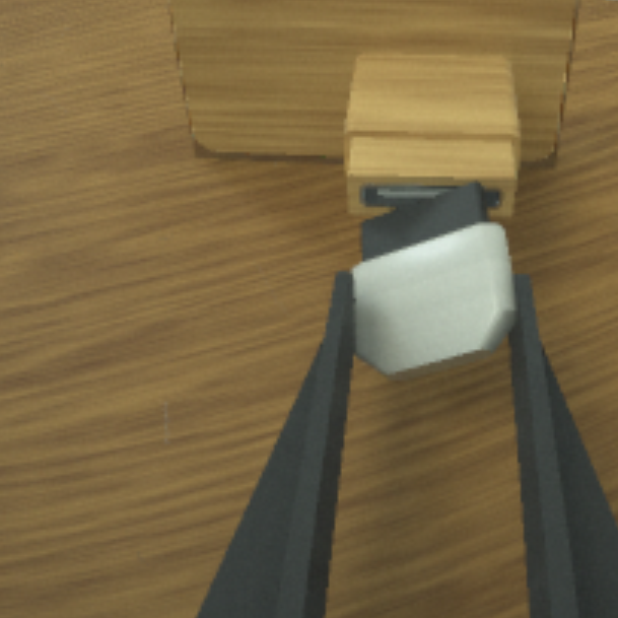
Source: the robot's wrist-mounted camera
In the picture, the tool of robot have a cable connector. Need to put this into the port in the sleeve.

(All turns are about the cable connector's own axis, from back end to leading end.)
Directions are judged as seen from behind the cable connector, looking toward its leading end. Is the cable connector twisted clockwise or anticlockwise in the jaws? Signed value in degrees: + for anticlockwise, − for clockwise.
26
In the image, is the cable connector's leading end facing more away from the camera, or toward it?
away
